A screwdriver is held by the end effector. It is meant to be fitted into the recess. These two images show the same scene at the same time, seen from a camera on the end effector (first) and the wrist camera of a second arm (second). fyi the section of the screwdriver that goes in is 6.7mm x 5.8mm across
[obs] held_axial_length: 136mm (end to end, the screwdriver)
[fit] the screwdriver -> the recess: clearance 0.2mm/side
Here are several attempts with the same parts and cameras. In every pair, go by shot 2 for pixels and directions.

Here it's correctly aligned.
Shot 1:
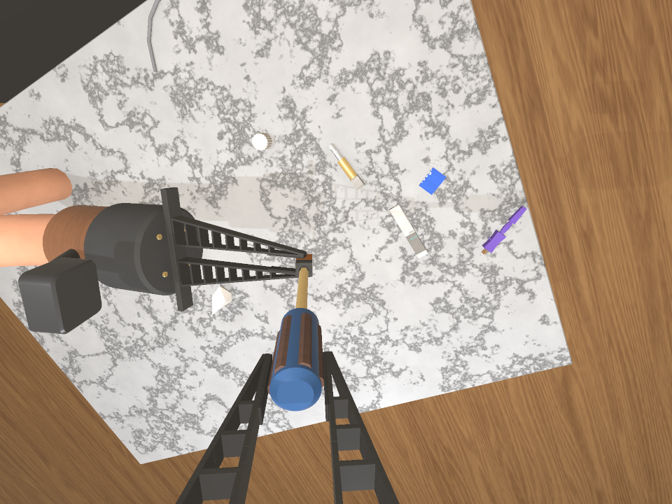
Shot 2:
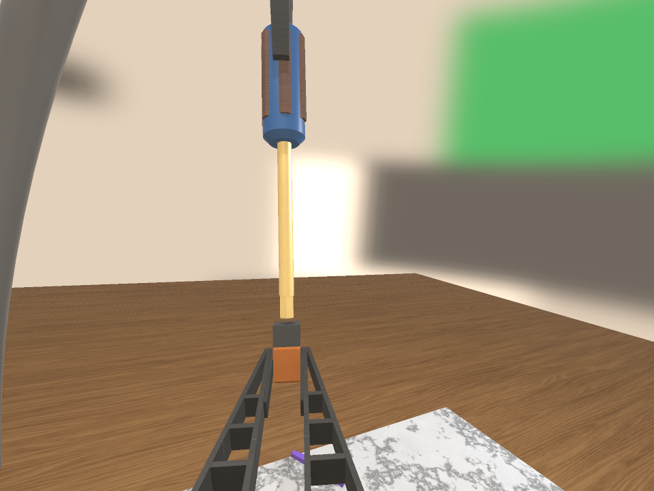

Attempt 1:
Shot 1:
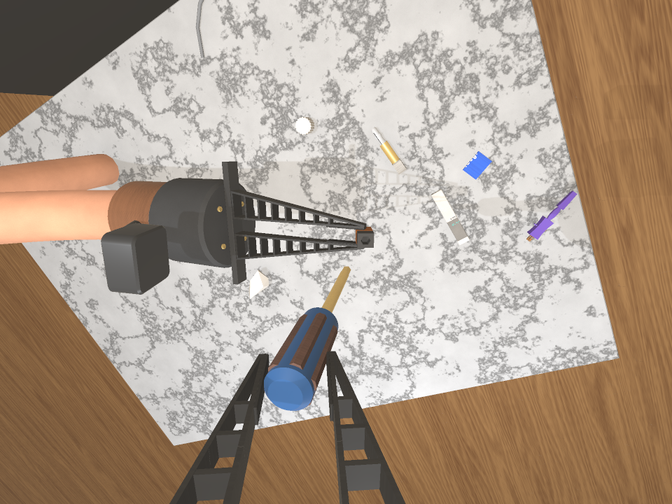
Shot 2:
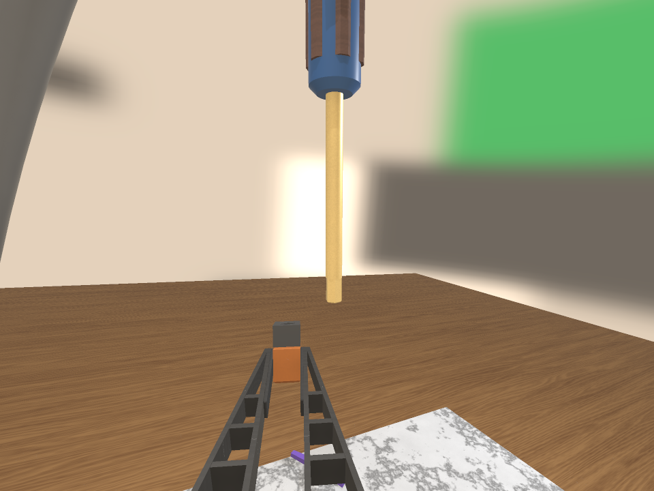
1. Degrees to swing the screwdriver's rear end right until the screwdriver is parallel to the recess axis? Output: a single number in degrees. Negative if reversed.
-1

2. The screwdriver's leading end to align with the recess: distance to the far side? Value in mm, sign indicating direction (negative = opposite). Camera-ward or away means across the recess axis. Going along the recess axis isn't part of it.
14.5

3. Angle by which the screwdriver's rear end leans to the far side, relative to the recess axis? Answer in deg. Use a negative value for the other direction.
-12

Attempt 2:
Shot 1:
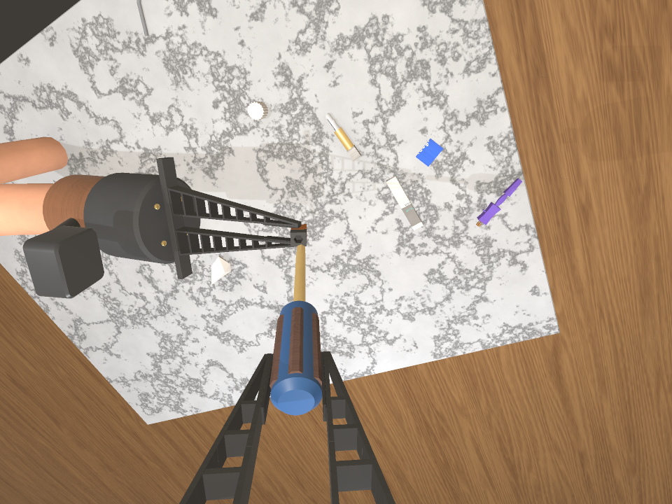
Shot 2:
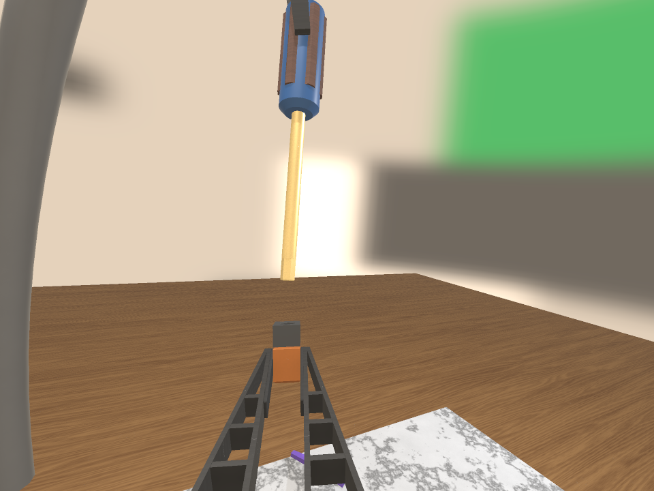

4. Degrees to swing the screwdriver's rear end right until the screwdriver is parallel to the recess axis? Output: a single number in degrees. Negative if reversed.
-5

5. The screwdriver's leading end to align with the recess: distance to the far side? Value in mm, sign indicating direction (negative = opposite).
-2.5

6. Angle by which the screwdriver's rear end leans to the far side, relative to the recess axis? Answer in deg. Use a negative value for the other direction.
1

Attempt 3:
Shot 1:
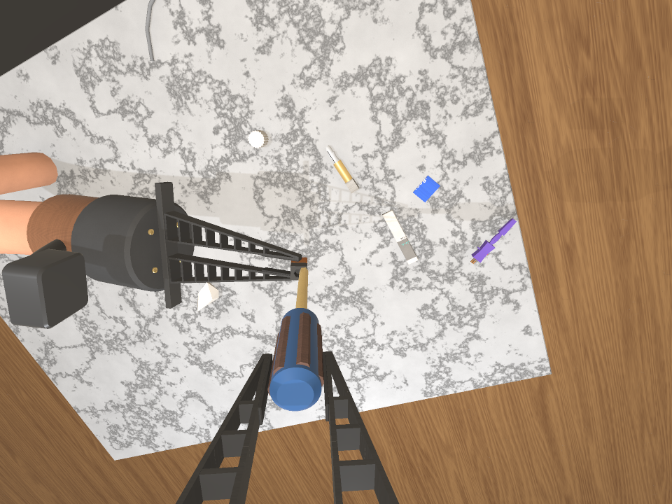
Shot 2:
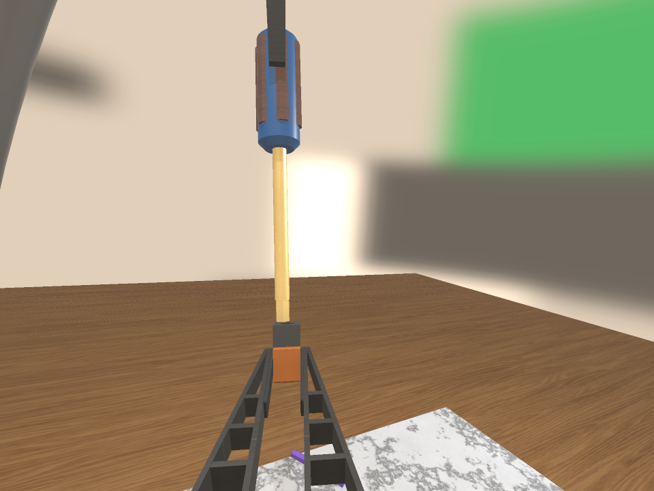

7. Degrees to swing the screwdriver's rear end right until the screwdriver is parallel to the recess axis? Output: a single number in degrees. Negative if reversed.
0

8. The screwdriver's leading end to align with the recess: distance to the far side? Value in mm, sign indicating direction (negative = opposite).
-4.0

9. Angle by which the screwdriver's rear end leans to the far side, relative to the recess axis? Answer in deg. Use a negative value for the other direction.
-1

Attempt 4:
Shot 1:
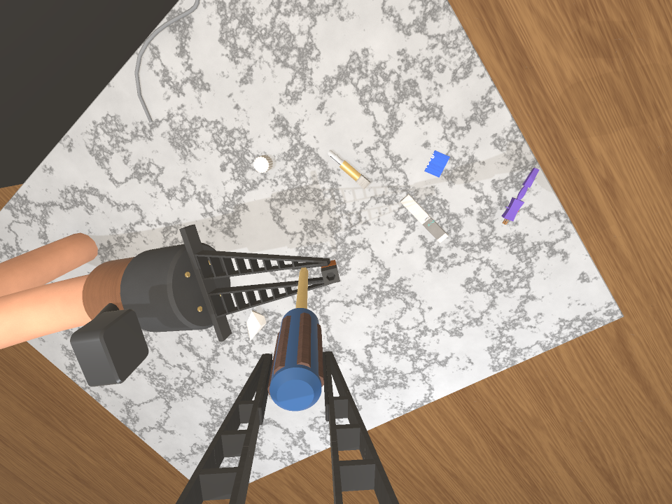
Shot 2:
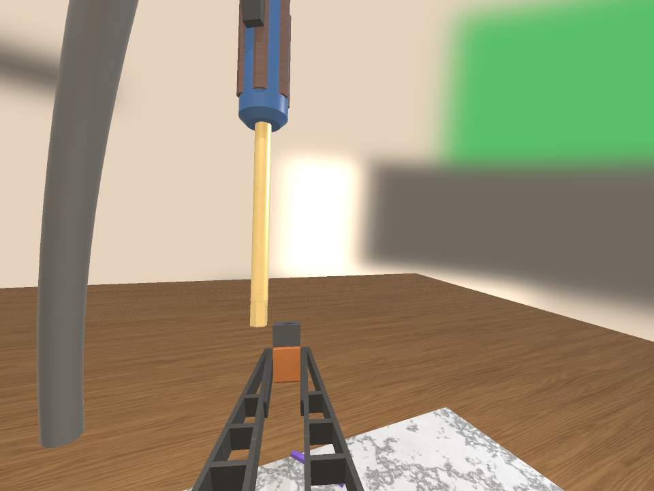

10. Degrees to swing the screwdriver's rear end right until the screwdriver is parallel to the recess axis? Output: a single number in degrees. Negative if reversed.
-2

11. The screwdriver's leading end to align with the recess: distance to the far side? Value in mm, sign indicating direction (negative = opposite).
17.9

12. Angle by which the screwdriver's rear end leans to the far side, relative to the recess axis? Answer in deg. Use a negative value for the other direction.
-1
